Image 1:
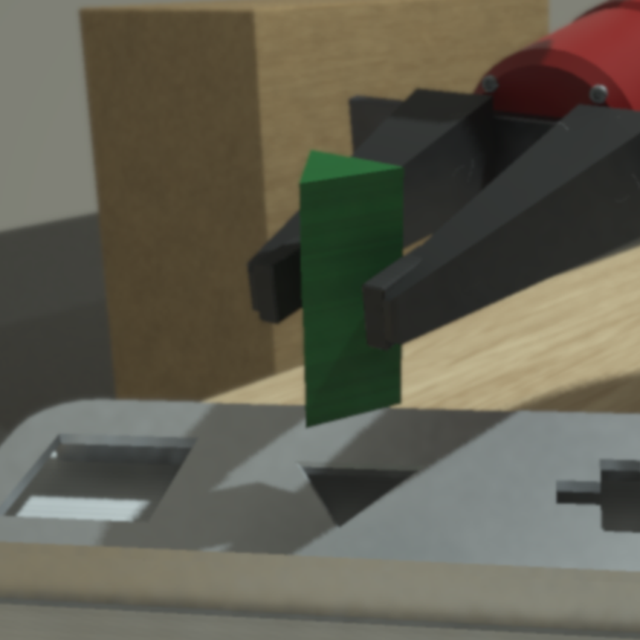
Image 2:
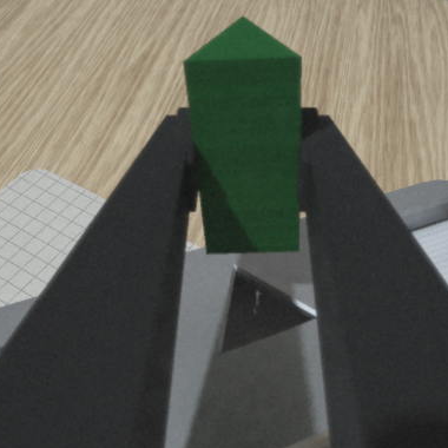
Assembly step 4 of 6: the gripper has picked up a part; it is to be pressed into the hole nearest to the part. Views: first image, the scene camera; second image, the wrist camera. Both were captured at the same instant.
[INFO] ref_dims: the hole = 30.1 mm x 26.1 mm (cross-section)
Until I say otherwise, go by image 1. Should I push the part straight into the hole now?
Not yet. Swing the part's rear end 3 degrees to the left, pivoting on its tip. Twist it 23 degrees anticlockwise, as seen from its rear end. Shift the part 1.3 mm to the right and 5.2 mm further from the camera. Then push it straight in.
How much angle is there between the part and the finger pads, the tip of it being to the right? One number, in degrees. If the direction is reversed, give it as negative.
-2
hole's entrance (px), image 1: [352, 484]
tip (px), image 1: [341, 402]
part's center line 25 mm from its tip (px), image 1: [339, 304]
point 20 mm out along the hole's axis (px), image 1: [347, 412]
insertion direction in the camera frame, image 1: [0.05, 0.93, 0.38]
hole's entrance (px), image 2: [258, 309]
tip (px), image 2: [252, 233]
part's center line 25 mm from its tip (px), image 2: [248, 161]
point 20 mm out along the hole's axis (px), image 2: [260, 261]
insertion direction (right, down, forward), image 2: [-0.01, 0.82, 0.58]
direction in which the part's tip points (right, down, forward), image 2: [0.04, 0.80, 0.59]
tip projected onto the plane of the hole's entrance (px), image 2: [251, 296]
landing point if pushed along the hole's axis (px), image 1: [348, 496]
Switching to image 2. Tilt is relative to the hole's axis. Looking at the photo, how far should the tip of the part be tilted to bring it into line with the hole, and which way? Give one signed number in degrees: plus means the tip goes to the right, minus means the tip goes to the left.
-3°
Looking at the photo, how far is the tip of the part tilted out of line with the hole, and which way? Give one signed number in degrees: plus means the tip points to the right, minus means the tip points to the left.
3°
